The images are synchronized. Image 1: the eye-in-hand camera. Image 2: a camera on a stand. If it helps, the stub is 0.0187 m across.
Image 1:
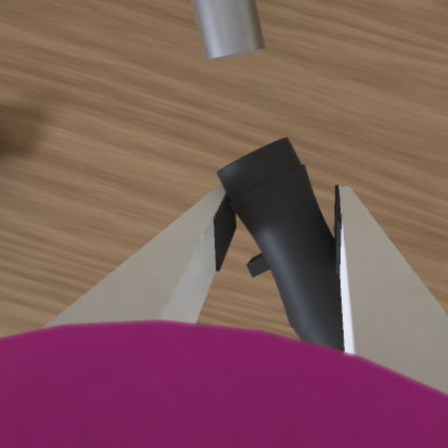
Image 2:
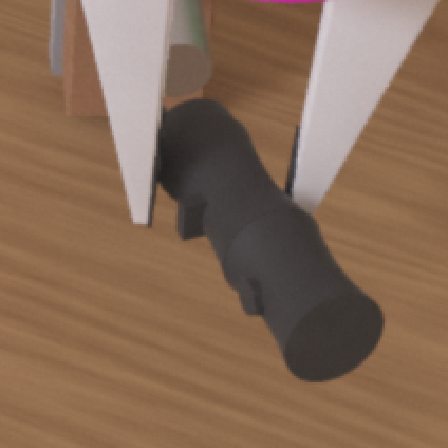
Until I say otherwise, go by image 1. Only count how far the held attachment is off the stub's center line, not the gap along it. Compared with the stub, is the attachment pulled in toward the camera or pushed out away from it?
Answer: Pulled in

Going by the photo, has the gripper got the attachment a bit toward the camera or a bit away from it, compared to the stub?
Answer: A bit toward the camera, 5 mm.

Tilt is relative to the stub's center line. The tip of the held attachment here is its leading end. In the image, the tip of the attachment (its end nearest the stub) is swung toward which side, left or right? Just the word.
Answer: left

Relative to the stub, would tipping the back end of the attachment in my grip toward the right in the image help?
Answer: No

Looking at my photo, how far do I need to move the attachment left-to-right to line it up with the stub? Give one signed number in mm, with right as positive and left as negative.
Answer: +2 mm

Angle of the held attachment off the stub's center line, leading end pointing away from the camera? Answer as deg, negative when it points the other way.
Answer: 12.0

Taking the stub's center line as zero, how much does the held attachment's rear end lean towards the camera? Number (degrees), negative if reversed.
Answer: 12.0
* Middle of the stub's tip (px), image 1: (235, 55)
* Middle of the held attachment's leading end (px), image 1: (252, 154)
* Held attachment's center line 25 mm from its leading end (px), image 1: (289, 228)
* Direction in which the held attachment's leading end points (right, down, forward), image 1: [-0.45, -0.89, 0.04]
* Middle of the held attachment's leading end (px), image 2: (189, 138)
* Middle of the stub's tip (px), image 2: (177, 71)
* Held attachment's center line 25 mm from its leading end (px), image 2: (229, 193)
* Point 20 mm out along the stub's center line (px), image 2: (185, 124)
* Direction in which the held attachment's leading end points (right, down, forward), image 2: [-0.40, -0.65, 0.65]
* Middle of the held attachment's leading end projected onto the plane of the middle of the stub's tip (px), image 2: (176, 57)
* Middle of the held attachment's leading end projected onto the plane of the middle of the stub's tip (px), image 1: (230, 55)

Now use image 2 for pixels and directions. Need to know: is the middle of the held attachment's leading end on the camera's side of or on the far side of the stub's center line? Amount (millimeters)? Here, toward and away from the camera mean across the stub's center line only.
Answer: 5 mm to the camera's side

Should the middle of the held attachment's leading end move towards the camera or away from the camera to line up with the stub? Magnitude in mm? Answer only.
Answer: 5 mm away
